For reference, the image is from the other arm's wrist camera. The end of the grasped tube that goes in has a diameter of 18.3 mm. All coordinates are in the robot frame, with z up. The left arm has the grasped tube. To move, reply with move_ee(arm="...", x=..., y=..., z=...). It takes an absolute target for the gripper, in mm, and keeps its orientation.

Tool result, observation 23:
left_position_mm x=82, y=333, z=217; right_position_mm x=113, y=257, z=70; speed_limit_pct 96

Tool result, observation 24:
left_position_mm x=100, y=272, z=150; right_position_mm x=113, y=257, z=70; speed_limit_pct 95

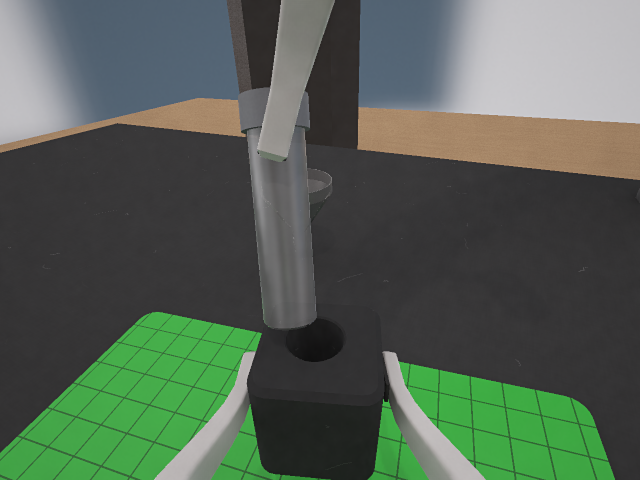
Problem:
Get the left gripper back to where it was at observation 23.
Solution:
move_ee(arm="left", x=82, y=333, z=217)
